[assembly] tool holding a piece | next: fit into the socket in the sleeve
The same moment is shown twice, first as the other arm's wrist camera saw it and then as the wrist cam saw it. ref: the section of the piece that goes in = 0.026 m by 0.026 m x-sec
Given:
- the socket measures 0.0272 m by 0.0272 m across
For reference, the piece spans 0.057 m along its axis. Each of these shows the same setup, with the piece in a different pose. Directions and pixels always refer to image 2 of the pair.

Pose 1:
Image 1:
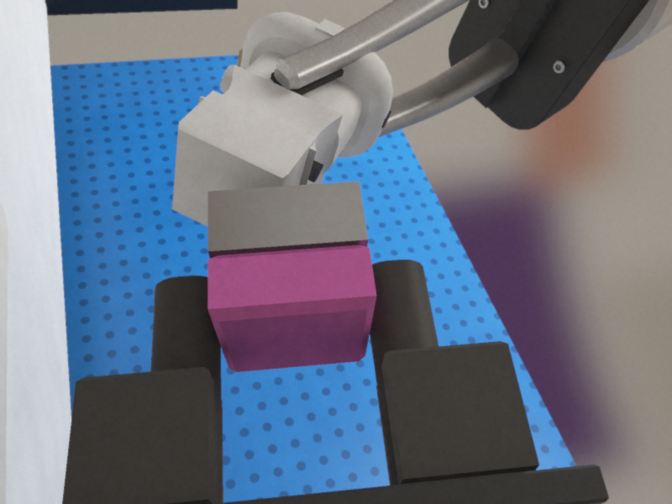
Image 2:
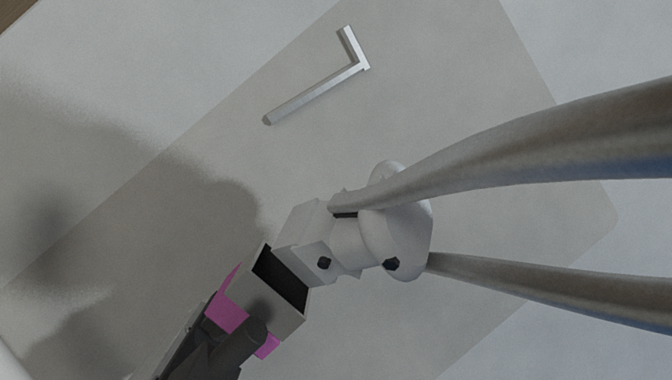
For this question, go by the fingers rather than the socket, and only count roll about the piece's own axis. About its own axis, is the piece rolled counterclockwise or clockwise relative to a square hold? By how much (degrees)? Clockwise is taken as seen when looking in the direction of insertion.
Clockwise, 3 degrees

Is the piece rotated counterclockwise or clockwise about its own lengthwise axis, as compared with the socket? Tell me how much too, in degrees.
Counterclockwise, 11 degrees
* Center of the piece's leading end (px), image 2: (299, 247)
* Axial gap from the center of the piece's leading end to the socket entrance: 9.0 mm

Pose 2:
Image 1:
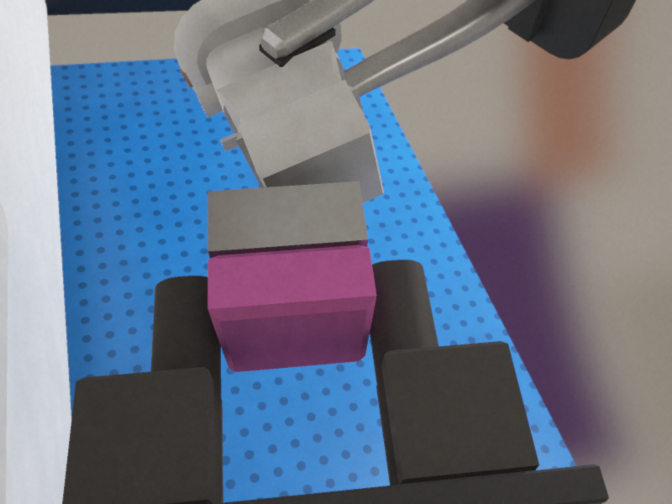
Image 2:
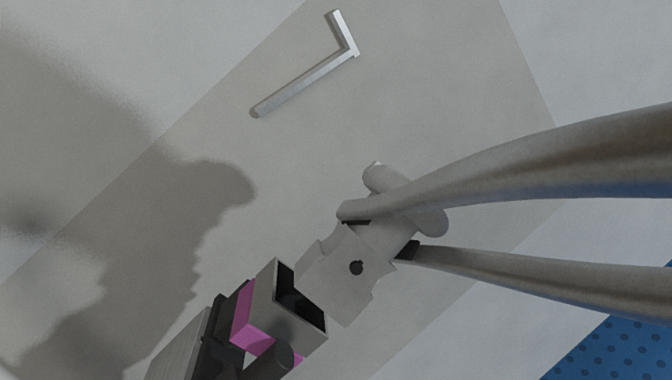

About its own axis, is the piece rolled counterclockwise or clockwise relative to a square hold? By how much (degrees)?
Clockwise, 12 degrees

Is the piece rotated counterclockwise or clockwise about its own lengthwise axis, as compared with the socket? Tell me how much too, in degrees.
Clockwise, 13 degrees
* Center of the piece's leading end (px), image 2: (317, 295)
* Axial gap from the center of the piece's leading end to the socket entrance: 10.0 mm

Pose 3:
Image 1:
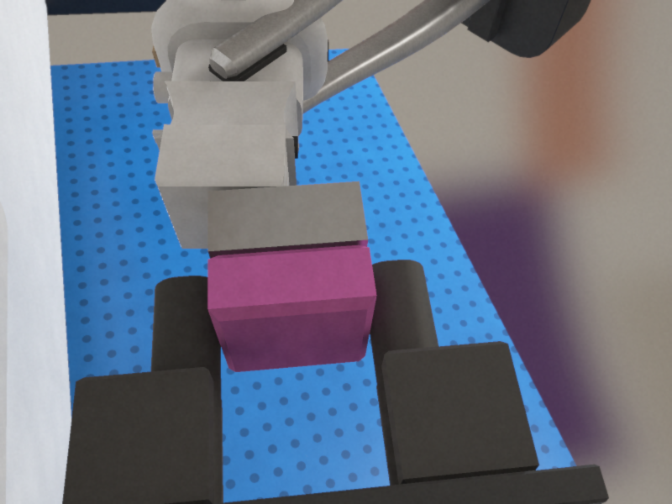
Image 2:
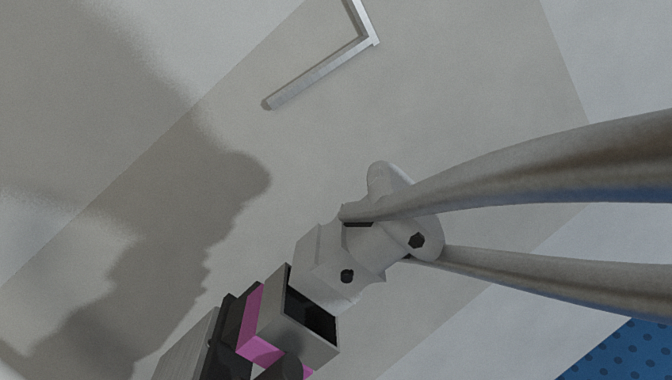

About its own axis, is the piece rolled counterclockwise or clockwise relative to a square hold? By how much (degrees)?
Clockwise, 1 degree

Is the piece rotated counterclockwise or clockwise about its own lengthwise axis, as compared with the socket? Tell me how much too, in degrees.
Clockwise, 1 degree
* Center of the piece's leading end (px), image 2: (313, 279)
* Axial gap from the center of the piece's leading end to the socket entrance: 2.4 mm

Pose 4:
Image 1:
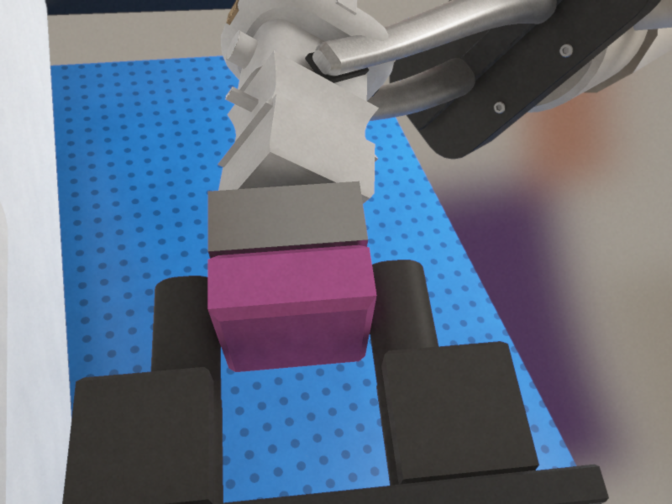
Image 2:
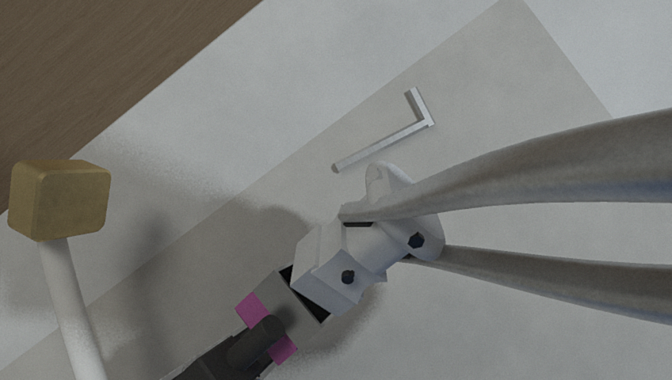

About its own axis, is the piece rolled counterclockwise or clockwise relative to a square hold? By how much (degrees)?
0 degrees

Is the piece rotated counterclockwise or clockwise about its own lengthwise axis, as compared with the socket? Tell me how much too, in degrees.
Counterclockwise, 32 degrees
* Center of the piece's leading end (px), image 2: (315, 280)
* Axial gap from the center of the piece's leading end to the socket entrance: 4.7 mm

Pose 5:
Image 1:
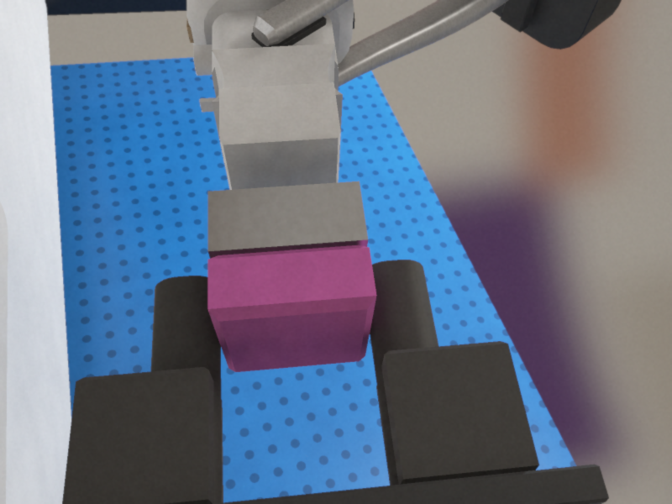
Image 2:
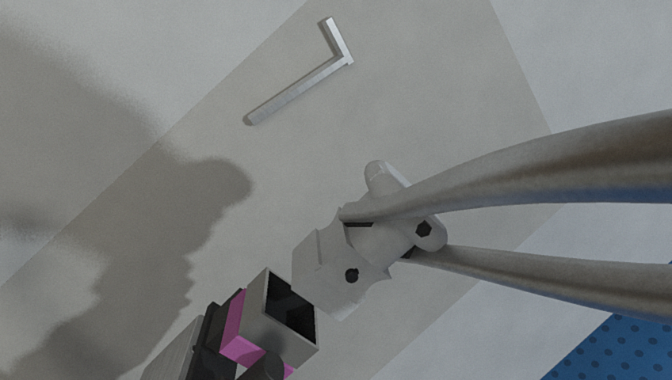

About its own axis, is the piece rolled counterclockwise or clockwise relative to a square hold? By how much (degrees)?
0 degrees

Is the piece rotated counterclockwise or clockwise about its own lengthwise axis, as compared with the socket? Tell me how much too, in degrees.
0 degrees
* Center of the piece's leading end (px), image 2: (313, 285)
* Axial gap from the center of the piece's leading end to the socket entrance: 14.0 mm
